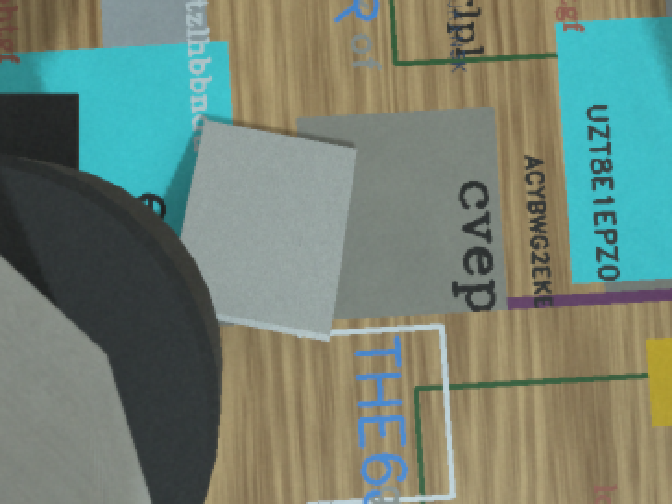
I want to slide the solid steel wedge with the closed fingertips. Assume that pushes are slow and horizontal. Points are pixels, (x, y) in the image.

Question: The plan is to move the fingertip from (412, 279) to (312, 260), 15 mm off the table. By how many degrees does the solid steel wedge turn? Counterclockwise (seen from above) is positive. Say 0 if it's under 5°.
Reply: 0
